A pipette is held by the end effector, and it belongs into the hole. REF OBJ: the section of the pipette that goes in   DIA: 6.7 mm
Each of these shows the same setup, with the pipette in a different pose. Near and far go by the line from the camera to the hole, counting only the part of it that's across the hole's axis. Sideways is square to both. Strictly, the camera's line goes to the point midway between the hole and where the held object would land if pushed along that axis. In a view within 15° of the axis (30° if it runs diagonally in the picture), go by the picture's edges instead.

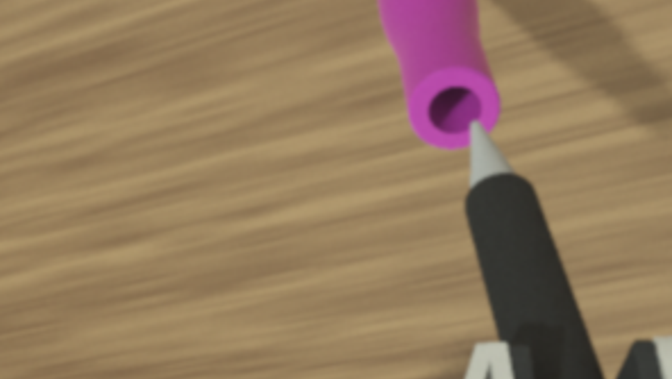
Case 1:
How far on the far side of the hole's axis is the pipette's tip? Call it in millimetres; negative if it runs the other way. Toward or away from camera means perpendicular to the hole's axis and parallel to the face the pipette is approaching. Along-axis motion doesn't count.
-3.2
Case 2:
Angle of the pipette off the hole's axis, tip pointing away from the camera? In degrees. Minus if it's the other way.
-3
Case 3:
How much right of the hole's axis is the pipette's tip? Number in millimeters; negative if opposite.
2.2
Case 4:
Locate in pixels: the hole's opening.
(454, 110)
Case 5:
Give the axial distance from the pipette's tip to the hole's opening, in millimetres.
11.5

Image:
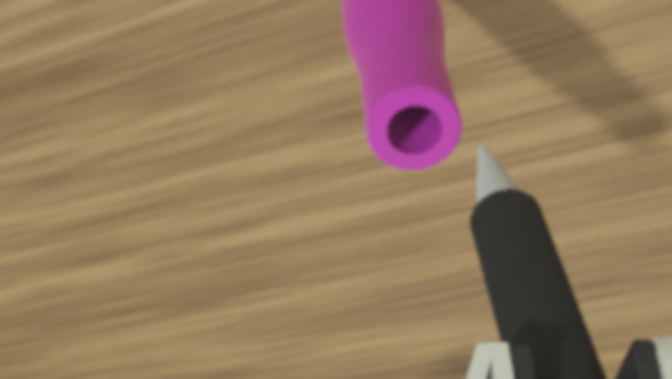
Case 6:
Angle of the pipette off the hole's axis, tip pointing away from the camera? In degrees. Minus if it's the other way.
1
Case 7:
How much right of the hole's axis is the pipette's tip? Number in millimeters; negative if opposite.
8.1
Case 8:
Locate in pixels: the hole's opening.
(414, 130)
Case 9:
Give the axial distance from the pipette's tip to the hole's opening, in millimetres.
5.8

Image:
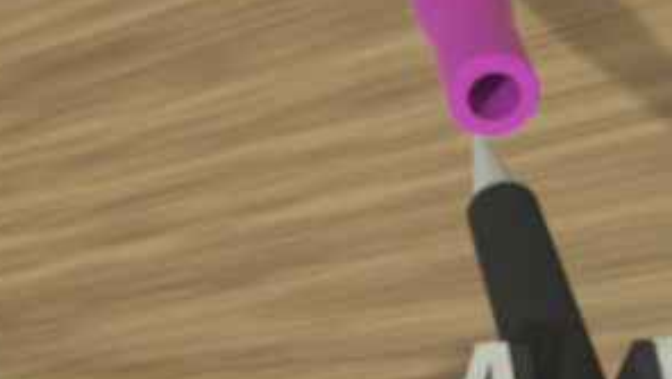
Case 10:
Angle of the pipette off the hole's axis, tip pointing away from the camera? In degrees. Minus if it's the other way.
-1
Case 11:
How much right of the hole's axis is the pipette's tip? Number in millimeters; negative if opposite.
-3.5
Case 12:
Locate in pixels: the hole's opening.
(493, 96)
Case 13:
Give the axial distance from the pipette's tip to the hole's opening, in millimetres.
11.4

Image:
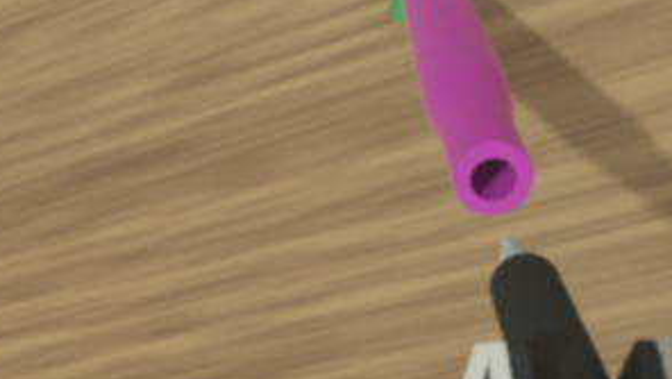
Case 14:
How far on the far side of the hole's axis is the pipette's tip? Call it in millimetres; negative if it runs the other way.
-3.7
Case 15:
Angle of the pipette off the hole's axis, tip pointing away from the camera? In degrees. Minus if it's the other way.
10
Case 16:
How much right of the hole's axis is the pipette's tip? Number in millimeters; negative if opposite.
-0.7
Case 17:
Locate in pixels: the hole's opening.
(493, 179)
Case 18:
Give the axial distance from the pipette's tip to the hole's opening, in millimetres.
27.0

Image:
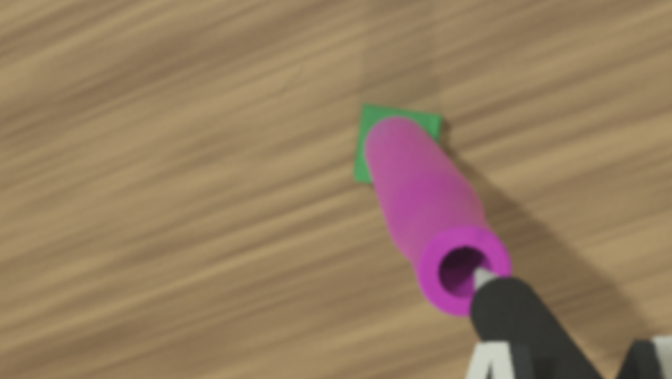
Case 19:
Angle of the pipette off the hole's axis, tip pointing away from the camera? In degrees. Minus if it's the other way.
0
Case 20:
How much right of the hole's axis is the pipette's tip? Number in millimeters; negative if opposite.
1.8
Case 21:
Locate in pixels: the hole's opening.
(464, 272)
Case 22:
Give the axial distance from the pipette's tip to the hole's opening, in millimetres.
2.9
